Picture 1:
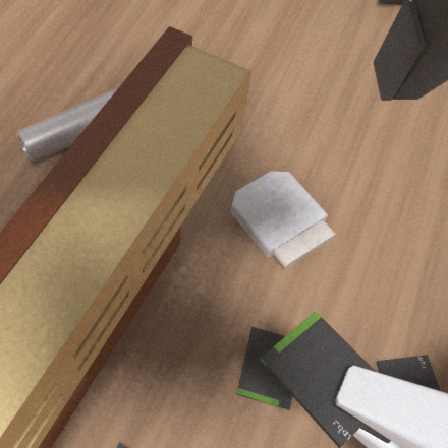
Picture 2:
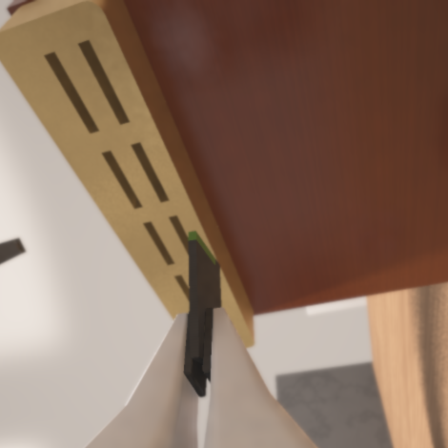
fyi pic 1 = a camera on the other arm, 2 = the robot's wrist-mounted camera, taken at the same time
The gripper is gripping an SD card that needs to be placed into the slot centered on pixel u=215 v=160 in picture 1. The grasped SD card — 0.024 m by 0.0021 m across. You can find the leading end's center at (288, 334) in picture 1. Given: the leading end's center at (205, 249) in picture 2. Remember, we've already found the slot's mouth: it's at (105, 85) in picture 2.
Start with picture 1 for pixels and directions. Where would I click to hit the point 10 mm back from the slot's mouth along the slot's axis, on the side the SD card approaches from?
(242, 173)
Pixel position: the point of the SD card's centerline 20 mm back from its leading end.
(336, 386)
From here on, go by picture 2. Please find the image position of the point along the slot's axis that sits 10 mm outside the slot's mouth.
(99, 101)
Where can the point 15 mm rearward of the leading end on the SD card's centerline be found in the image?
(207, 301)
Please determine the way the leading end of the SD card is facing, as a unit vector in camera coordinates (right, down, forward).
[-0.05, -0.94, 0.33]
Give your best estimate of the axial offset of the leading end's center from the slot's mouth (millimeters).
45 mm
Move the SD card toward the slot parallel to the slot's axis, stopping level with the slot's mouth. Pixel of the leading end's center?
(209, 158)
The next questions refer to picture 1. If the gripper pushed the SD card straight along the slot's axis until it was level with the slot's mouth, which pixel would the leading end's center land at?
(164, 267)
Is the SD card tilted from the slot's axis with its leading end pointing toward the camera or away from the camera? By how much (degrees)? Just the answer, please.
away, 13°
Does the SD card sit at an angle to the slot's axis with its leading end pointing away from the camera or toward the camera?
away
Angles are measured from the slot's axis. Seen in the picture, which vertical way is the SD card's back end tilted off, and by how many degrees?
Down, 17°
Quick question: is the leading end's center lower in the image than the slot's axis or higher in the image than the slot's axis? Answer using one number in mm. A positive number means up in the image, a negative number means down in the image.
-39
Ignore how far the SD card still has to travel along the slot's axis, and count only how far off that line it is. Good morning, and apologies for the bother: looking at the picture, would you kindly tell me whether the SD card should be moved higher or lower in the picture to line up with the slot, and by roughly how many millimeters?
Higher, by 39 mm
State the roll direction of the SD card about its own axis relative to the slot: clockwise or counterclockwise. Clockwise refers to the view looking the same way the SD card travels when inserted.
clockwise
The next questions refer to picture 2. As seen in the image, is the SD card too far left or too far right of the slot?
Too far right
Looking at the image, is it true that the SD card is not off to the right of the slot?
No
